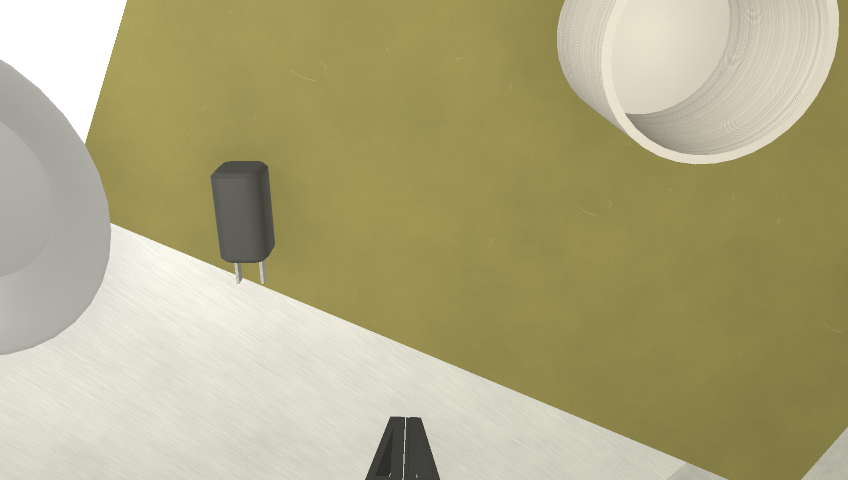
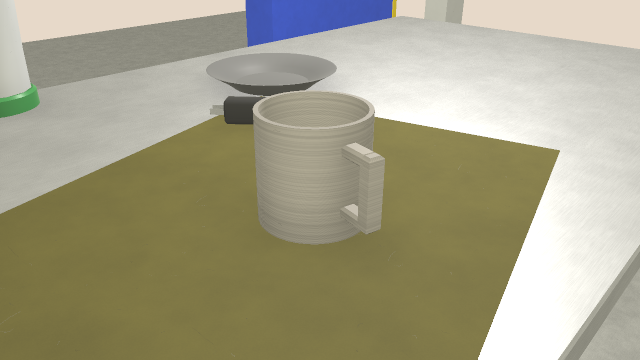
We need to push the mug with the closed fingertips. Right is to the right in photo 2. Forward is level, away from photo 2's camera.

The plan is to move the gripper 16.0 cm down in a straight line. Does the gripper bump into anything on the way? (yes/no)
no
